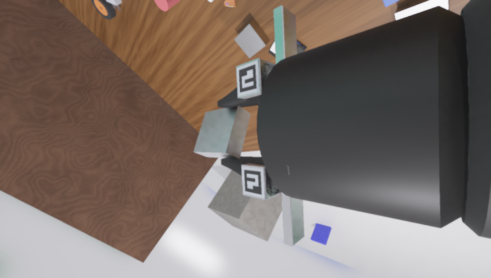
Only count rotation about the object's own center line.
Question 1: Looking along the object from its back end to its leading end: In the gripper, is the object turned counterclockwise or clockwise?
Clockwise
